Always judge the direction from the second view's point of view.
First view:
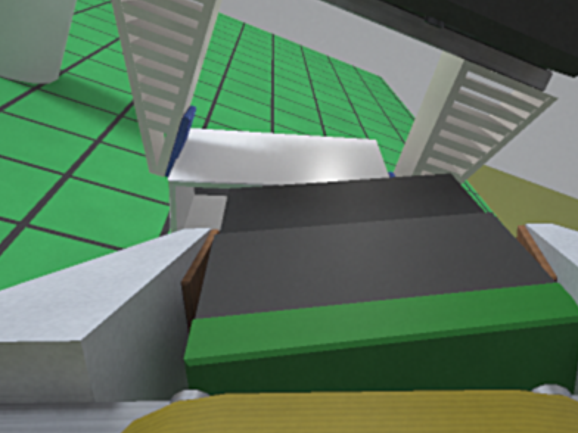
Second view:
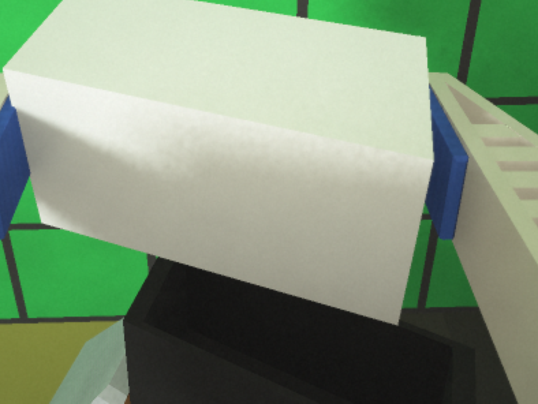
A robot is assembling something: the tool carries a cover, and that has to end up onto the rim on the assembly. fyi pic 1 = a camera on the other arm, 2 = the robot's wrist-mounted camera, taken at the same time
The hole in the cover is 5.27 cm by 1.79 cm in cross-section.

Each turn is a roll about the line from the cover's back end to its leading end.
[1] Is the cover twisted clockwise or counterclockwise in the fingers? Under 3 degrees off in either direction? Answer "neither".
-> Clockwise

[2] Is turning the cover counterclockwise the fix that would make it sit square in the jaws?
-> Yes
